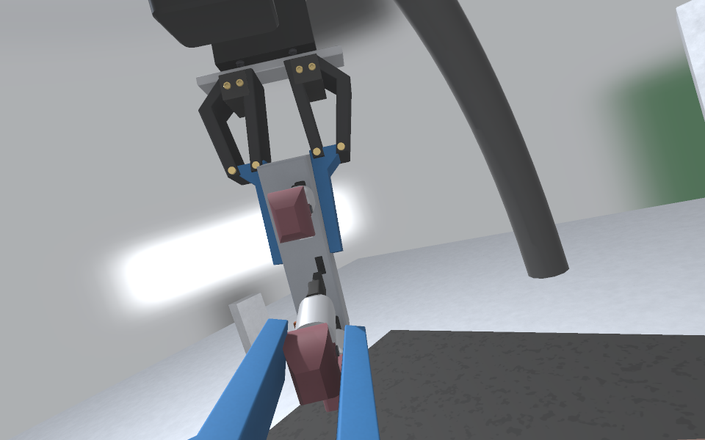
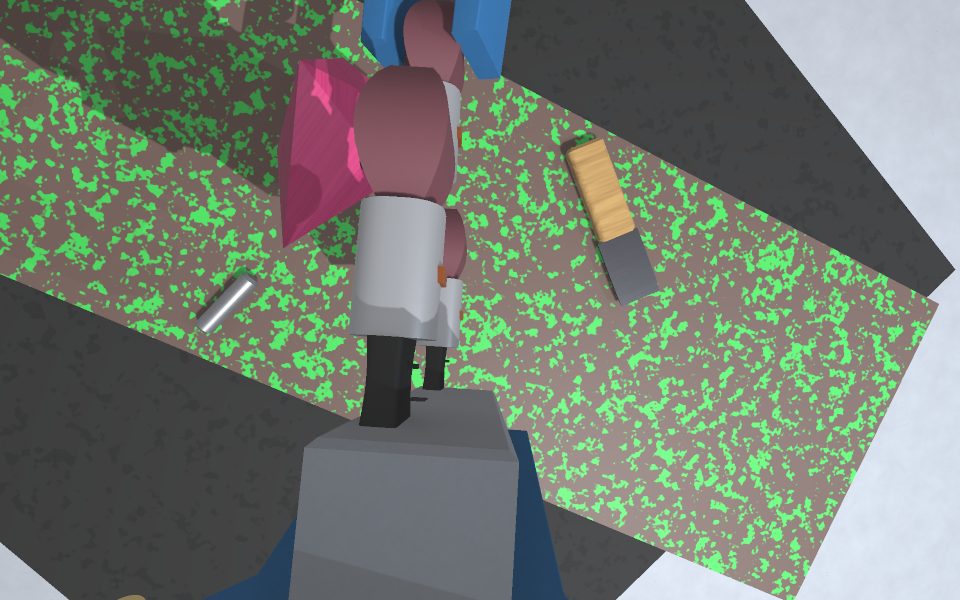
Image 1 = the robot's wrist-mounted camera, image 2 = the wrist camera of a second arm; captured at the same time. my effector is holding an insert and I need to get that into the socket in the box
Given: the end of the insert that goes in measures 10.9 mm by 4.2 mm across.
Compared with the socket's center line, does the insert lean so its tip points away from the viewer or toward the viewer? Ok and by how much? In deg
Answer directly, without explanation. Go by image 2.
toward, 0.7°
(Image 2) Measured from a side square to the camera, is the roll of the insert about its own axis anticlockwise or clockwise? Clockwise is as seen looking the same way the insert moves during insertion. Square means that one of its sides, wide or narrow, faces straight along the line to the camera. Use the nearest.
clockwise
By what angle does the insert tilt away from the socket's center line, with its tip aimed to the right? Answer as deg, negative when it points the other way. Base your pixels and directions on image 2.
1.1
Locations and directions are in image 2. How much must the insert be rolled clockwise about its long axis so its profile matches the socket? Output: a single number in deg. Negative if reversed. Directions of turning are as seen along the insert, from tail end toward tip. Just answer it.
1.0
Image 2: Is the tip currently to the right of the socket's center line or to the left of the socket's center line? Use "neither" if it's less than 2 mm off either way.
neither
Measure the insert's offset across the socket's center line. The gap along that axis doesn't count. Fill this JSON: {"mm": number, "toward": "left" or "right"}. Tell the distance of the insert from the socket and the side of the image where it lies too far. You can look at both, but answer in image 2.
{"mm": 1, "toward": "left"}
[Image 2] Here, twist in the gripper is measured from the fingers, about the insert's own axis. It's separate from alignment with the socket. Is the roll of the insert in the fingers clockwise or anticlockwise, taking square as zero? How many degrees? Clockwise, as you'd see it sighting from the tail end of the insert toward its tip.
anticlockwise, 17.9°
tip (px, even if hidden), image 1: (319, 281)
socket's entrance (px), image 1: (320, 265)
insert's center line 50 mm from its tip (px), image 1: (315, 332)
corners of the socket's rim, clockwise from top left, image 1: (314, 257), (321, 255), (326, 273), (318, 275)
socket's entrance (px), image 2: (418, 399)
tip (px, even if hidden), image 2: (421, 297)
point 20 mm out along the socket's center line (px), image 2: (424, 321)
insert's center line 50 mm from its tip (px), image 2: (432, 116)
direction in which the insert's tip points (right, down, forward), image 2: [-0.05, 0.99, -0.12]
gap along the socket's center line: 26 mm
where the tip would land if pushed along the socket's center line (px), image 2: (413, 399)
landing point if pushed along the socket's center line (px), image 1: (322, 264)
